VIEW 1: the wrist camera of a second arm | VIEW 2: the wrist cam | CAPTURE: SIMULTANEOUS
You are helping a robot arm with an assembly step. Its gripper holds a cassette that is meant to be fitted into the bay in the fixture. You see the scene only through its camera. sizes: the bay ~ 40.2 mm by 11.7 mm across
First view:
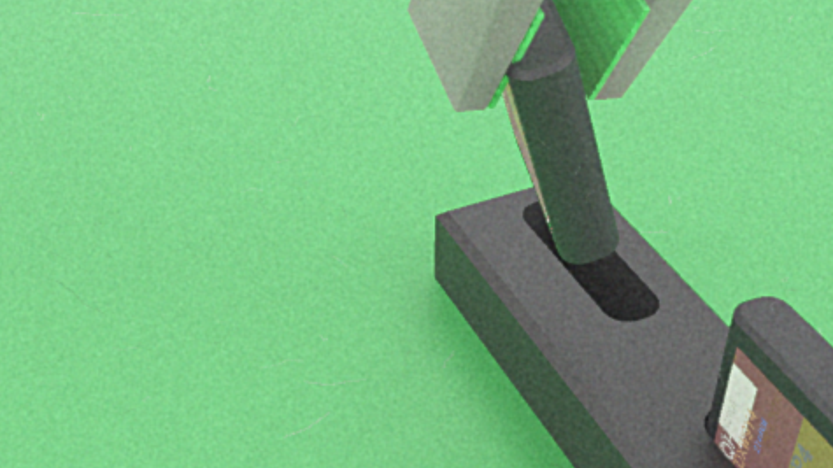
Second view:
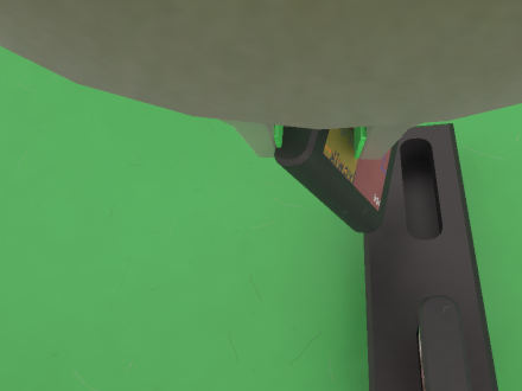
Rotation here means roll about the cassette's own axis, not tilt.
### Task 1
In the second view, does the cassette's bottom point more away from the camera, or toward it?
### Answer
Away
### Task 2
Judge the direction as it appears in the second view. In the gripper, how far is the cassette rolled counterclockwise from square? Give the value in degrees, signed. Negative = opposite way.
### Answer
-15
